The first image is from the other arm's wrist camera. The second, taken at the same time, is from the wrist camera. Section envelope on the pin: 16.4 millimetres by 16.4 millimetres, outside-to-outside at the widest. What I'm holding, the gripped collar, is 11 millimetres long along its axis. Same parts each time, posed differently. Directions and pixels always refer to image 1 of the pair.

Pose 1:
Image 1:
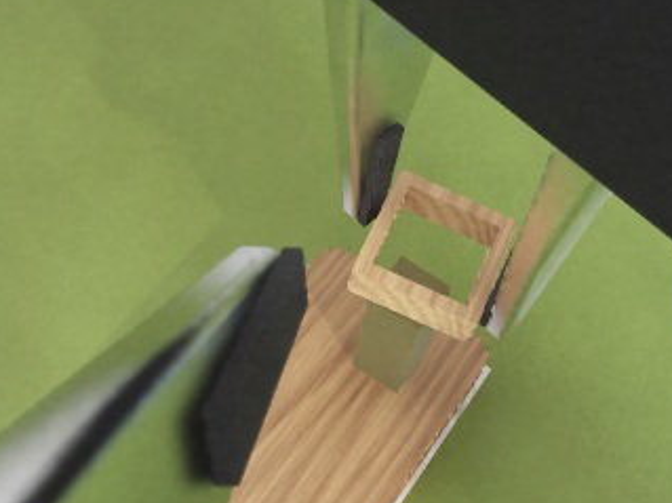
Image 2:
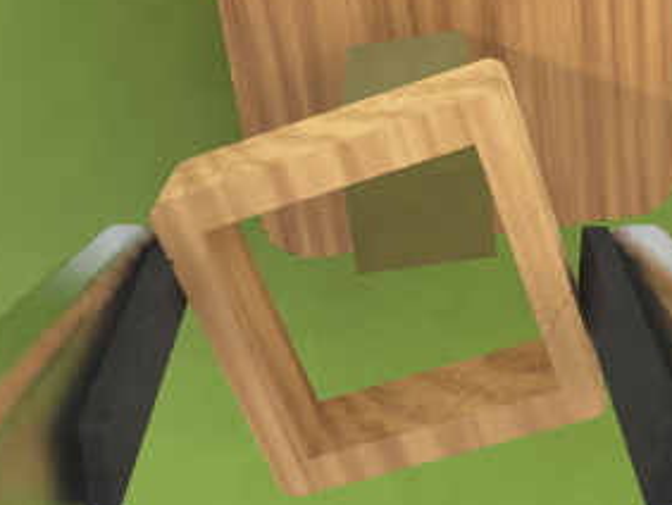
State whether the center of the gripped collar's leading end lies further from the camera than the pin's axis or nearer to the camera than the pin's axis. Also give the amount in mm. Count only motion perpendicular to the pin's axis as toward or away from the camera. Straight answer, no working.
2.3 mm nearer

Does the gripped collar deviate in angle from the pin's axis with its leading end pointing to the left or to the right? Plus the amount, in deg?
4 deg left

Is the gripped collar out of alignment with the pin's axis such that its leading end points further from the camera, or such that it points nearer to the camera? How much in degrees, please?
1 deg nearer

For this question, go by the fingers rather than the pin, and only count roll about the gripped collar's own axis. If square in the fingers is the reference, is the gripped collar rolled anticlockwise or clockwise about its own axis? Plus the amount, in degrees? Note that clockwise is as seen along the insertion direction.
20 deg anticlockwise

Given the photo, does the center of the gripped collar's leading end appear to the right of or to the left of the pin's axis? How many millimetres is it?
2.3 mm right
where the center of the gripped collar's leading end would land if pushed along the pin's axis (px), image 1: (416,301)
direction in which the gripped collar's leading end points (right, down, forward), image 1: [-0.29, 0.43, 0.85]

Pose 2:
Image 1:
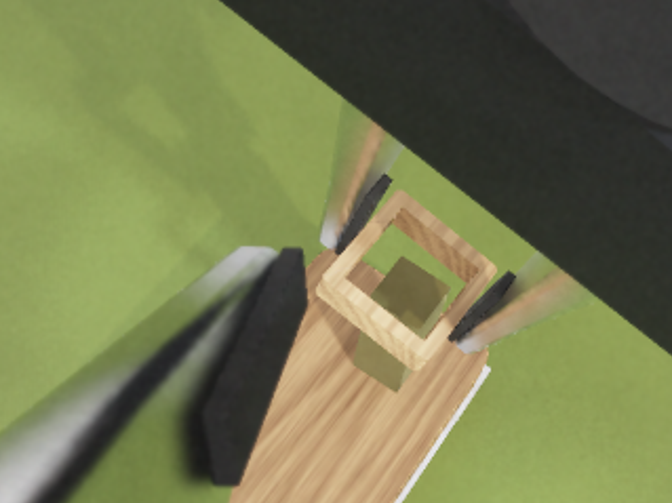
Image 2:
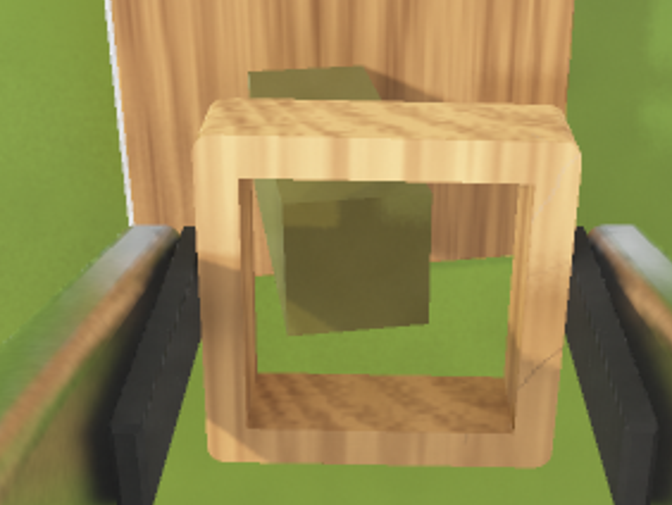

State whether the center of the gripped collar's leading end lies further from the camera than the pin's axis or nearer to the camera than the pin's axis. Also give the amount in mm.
7.7 mm nearer

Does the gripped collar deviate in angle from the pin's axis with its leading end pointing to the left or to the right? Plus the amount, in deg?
9 deg left

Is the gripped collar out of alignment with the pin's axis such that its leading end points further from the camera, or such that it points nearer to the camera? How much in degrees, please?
5 deg further

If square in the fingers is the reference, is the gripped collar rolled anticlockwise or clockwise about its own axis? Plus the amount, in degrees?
1 deg clockwise

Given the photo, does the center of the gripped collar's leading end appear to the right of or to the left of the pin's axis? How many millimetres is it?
2.5 mm left
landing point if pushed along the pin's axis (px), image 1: (394,313)
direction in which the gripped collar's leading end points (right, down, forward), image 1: [-0.35, 0.31, 0.88]

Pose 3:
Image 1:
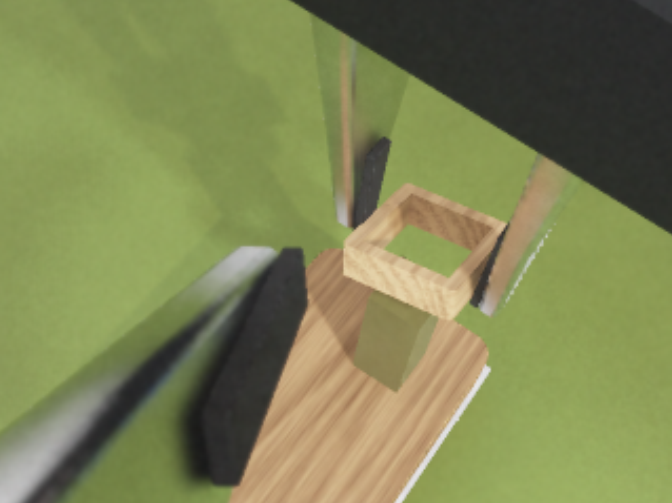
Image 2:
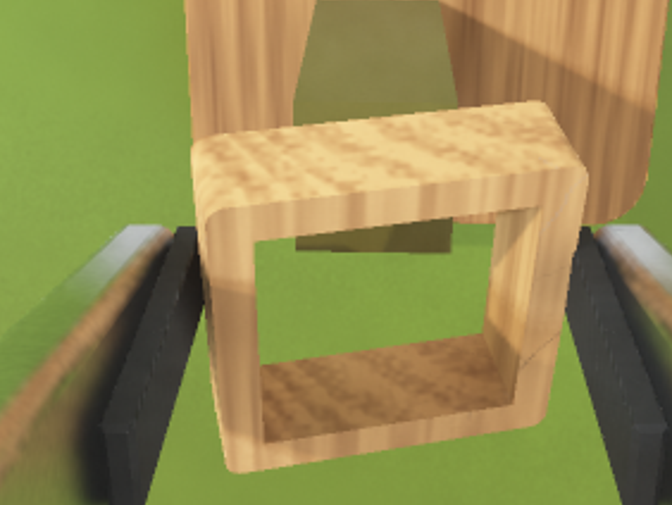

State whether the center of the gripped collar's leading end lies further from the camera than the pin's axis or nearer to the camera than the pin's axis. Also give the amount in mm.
4.1 mm further

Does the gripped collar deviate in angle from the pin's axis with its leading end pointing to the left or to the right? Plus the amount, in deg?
9 deg right

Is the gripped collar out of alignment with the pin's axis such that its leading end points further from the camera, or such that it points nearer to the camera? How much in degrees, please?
19 deg nearer

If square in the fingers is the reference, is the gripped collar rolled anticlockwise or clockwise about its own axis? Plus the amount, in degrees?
2 deg clockwise

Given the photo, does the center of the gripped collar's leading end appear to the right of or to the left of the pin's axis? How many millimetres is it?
1.6 mm right
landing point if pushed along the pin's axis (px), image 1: (420,281)
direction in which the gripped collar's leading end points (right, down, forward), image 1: [-0.14, 0.73, 0.67]

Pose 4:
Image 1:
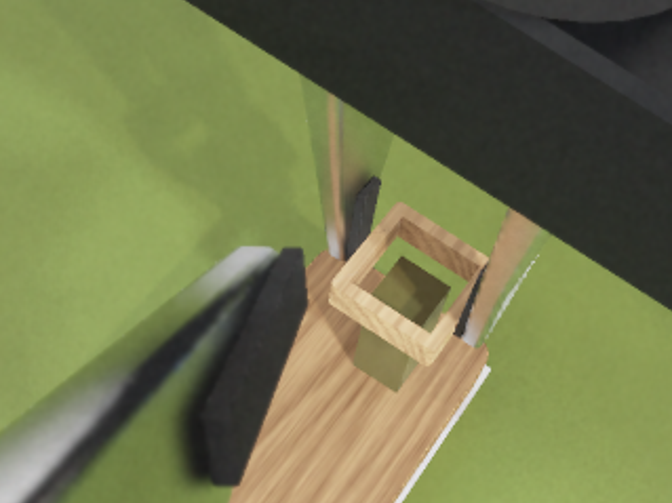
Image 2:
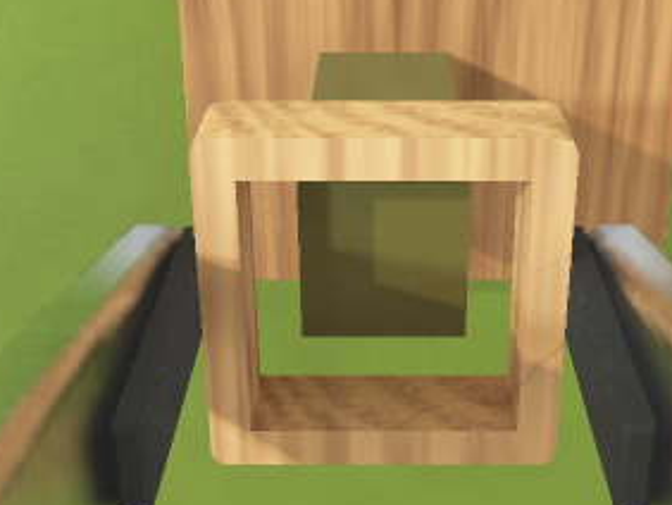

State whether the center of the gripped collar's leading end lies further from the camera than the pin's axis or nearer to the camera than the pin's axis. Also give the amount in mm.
0.0 mm

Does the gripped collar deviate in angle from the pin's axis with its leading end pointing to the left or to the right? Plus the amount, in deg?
0 deg

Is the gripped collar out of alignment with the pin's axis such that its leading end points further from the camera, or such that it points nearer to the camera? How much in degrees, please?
0 deg

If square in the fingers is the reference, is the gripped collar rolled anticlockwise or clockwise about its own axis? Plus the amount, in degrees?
0 deg

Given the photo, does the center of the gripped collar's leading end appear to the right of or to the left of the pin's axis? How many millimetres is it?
0.0 mm
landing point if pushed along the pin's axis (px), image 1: (410,292)
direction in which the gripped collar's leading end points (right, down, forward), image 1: [-0.22, 0.44, 0.87]

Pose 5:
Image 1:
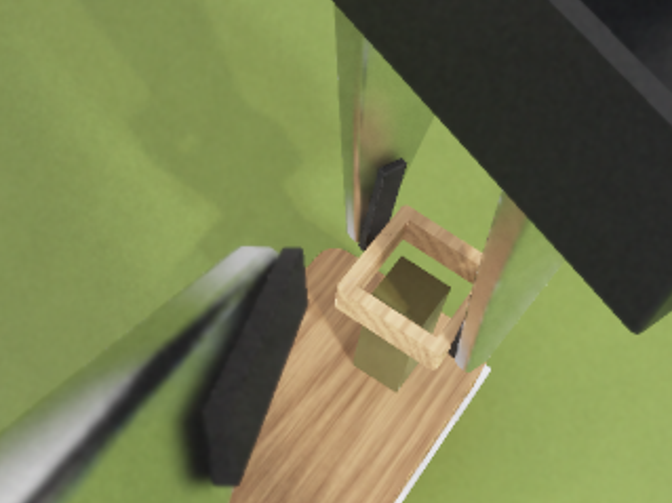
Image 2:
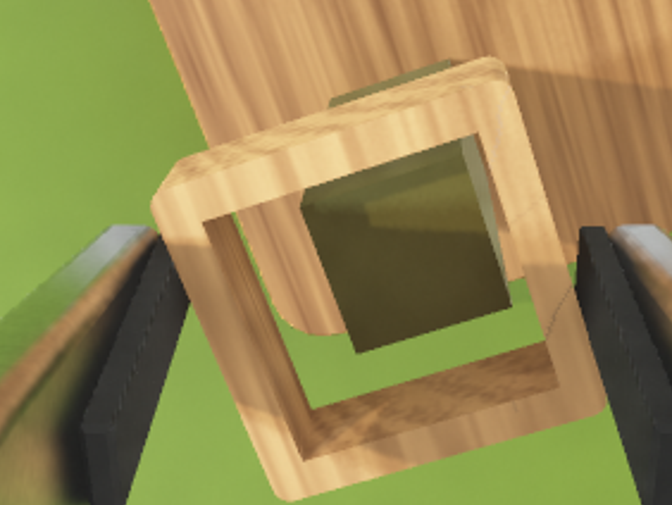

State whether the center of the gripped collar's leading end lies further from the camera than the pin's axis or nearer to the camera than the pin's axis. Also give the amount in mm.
0.8 mm nearer

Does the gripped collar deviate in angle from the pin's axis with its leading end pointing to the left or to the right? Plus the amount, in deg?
0 deg

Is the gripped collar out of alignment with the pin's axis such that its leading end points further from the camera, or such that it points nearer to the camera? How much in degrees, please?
0 deg

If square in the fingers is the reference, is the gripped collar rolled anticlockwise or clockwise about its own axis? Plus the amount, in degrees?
19 deg anticlockwise

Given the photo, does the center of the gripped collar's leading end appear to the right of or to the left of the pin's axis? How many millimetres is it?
1.8 mm right
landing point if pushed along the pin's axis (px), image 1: (415,296)
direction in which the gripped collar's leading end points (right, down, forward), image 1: [-0.22, 0.44, 0.87]

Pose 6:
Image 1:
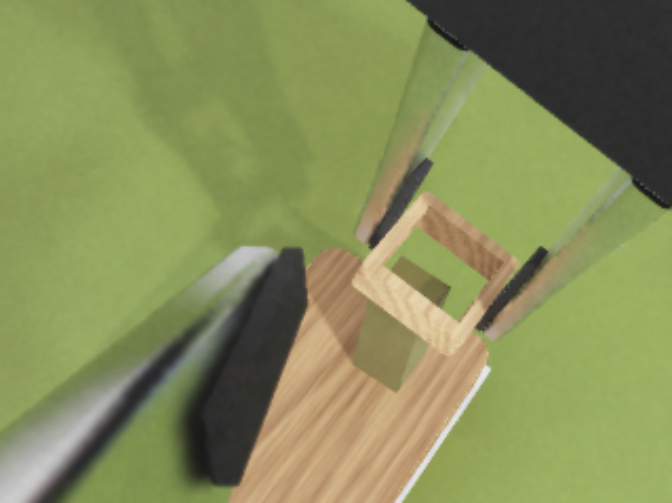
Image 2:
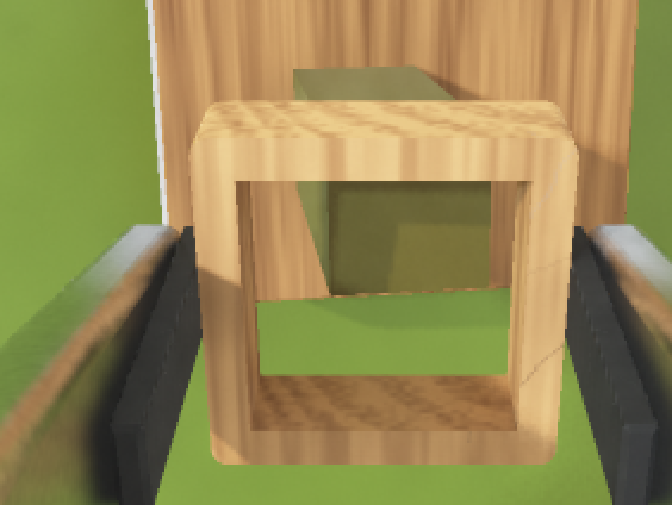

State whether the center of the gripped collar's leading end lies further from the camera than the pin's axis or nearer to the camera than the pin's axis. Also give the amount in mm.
2.5 mm further

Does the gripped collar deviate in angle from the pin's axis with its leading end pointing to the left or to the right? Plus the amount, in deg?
10 deg left

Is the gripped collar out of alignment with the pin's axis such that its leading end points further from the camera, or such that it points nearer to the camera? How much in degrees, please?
5 deg nearer

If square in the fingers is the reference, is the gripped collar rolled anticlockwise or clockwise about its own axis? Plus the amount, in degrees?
0 deg

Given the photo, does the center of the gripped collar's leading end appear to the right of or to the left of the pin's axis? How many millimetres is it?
4.2 mm right
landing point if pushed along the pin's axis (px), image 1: (427,289)
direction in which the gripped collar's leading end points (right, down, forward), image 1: [-0.40, 0.45, 0.80]
